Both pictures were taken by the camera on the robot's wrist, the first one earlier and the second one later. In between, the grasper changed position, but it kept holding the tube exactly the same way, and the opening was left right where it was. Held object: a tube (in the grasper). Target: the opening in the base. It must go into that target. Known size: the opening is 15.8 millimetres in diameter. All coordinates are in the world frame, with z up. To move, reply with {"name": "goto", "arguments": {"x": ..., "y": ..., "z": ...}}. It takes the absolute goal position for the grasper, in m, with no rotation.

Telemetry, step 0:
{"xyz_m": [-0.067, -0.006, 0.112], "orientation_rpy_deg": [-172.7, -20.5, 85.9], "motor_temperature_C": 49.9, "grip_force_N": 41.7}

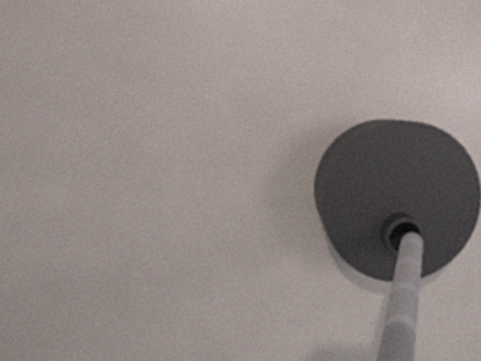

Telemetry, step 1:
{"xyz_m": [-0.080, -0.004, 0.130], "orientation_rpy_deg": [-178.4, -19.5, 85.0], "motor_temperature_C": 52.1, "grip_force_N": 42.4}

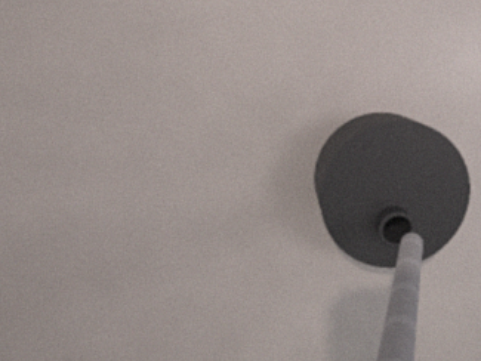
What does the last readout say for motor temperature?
52.1 C
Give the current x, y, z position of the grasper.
[-0.080, -0.004, 0.130]
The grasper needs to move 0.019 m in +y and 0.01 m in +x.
{"name": "goto", "arguments": {"x": -0.070, "y": 0.015, "z": 0.130}}
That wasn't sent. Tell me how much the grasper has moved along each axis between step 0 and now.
[-0.013, 0.002, 0.018]
